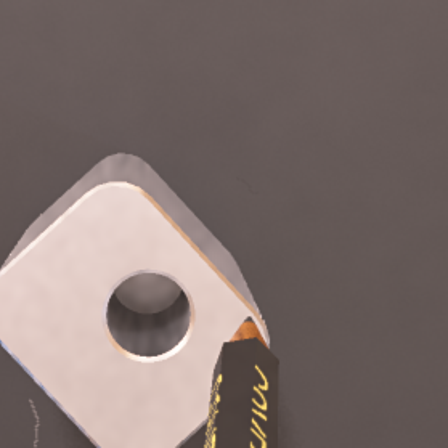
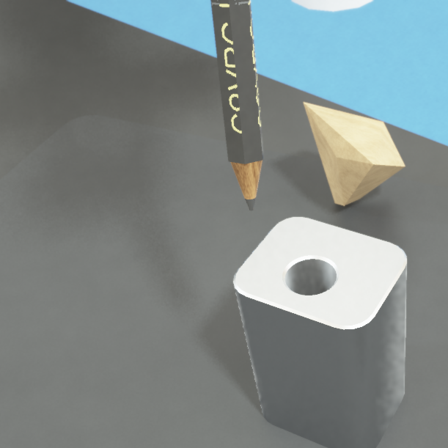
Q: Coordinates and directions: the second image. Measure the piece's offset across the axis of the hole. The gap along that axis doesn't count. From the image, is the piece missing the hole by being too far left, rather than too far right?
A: Yes
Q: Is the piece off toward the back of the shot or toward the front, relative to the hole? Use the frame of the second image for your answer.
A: Toward the front
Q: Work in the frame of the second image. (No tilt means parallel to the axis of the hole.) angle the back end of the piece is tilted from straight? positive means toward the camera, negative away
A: -17°
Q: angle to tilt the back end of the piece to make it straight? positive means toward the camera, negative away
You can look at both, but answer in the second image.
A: +17°
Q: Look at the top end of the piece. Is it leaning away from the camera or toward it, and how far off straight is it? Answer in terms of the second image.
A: Away from the camera, 17 degrees
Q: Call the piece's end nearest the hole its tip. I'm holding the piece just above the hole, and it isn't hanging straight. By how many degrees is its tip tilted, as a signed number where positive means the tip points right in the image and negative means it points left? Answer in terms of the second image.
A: -3°
